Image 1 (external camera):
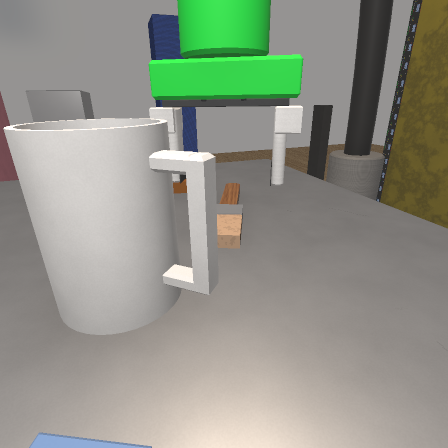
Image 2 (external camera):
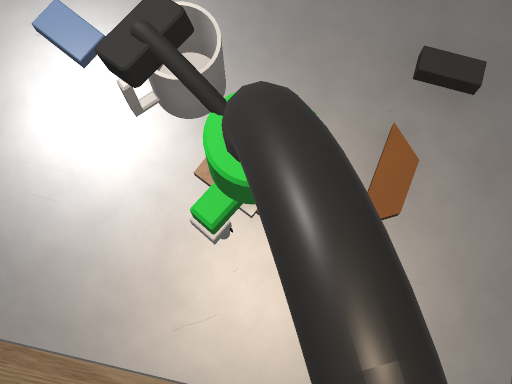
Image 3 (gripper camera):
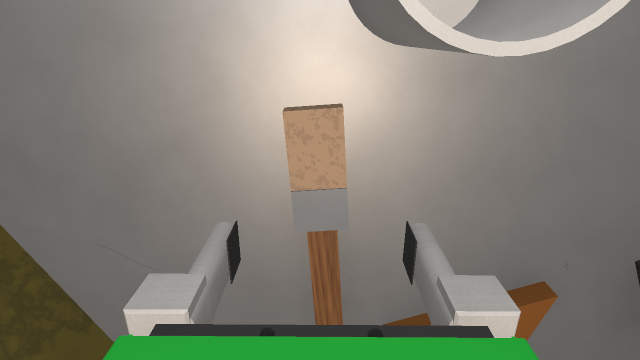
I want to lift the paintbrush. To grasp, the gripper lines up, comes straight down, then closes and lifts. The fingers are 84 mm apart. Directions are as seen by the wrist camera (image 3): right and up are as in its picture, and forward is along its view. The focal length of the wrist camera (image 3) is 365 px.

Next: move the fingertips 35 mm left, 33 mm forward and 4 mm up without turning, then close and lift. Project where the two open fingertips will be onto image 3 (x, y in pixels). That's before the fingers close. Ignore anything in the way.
(193, 224) and (333, 224)

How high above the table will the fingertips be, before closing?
8 mm

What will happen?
A finger hits the paintbrush on the way in.
